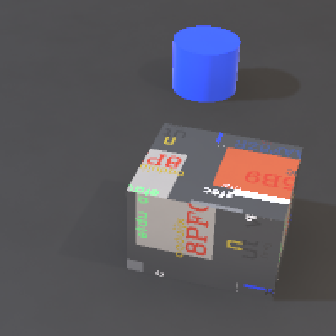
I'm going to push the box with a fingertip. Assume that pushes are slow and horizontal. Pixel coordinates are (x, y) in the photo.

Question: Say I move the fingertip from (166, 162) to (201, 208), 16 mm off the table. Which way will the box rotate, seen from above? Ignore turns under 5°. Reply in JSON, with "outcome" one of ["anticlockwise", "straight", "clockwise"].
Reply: {"outcome": "anticlockwise"}
